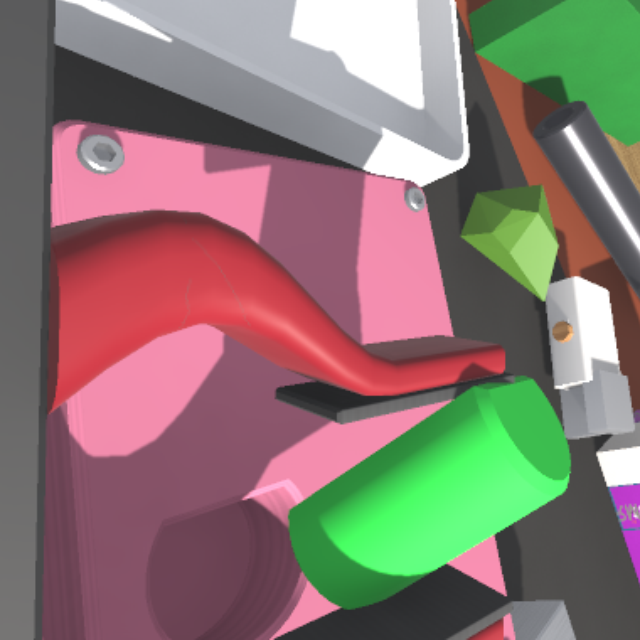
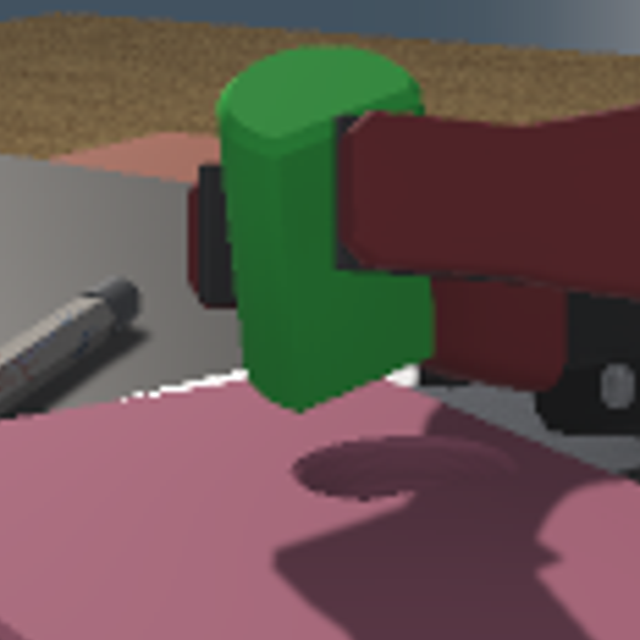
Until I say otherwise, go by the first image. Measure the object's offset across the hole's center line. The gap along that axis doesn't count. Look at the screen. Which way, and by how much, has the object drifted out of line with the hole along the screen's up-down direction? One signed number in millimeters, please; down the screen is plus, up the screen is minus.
-1.4 mm
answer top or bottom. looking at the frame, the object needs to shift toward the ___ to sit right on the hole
bottom
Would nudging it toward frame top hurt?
Yes
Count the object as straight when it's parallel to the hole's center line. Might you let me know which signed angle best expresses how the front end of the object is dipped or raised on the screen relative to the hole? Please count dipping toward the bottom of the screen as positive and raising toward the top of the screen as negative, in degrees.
+21.5°
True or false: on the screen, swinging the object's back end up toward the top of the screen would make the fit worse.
True
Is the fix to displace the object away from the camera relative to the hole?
No
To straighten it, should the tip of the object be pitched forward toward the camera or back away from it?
The tip should be pitched back away from the camera.
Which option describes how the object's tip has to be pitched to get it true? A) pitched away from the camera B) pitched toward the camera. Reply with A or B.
A
